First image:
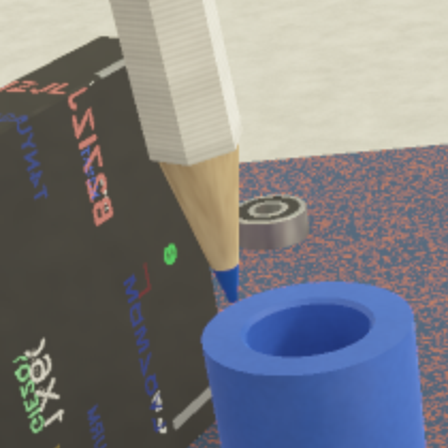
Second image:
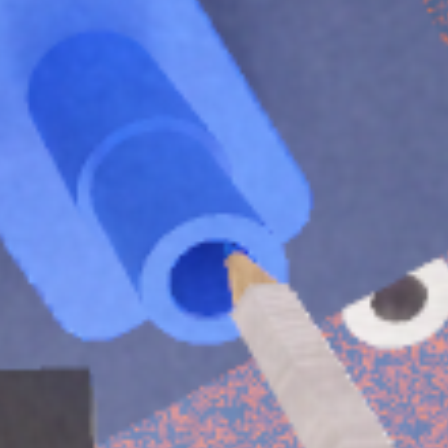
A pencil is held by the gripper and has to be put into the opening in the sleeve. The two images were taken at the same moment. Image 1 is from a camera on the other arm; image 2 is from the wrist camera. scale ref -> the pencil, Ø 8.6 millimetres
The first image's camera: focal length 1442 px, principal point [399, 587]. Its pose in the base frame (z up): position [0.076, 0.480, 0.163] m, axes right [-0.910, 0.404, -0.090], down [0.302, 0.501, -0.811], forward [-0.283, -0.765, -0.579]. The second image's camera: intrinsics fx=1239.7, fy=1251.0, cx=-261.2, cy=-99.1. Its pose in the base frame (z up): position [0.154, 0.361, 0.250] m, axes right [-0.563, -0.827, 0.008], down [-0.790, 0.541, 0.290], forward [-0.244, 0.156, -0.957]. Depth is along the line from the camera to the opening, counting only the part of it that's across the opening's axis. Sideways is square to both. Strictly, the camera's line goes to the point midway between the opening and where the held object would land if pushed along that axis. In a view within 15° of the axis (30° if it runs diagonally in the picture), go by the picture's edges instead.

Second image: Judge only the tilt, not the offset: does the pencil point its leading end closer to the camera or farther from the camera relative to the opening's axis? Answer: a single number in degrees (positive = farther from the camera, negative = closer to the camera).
4

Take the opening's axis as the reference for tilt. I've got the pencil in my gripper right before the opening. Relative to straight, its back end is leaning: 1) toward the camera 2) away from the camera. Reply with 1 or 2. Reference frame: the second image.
1

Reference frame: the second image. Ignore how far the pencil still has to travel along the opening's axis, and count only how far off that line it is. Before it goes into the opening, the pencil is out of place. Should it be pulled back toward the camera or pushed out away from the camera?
Pushed out

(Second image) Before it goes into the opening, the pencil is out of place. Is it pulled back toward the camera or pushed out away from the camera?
Pulled back

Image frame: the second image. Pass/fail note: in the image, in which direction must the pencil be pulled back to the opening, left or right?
Left

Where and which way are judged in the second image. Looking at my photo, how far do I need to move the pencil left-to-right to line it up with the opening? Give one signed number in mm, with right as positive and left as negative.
-4 mm
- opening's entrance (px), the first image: [307, 326]
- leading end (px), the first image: [233, 301]
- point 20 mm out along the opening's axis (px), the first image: [277, 109]
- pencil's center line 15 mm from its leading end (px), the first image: [196, 145]
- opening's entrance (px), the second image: [213, 280]
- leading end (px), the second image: [227, 245]
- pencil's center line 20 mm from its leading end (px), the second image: [282, 337]
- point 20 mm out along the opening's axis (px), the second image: [277, 378]
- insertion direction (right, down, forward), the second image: [-0.01, -0.29, 0.96]
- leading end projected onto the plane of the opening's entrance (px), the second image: [219, 235]
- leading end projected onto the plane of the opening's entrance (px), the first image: [237, 326]

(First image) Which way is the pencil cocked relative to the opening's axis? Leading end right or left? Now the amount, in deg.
3° right

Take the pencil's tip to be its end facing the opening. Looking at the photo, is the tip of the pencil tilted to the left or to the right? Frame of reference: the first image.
To the right.
